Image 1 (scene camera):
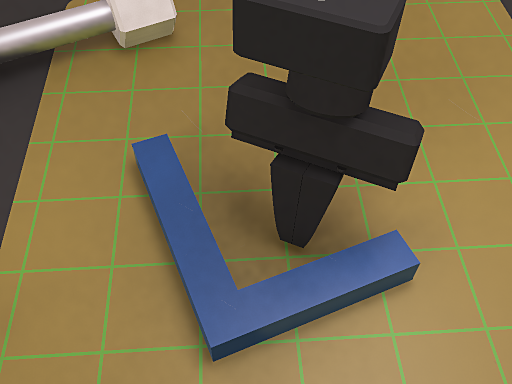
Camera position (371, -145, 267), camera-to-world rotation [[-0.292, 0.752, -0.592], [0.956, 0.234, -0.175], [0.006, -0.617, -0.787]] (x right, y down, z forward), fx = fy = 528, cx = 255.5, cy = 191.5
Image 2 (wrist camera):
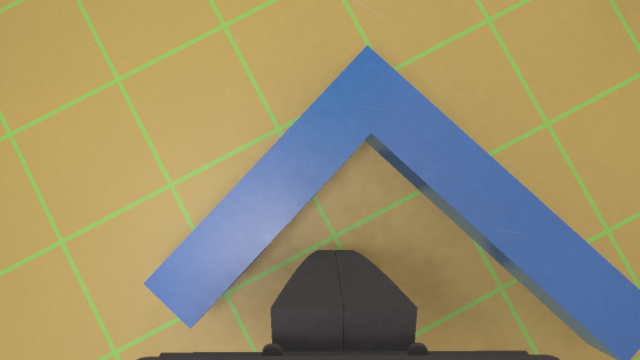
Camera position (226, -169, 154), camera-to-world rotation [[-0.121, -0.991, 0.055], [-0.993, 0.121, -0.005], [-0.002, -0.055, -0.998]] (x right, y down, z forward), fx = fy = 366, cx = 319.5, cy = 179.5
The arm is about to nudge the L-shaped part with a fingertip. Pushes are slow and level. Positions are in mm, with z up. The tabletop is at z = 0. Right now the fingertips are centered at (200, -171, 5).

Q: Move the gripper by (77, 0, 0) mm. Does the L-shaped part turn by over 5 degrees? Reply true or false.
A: true

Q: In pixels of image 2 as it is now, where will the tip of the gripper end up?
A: (311, 76)
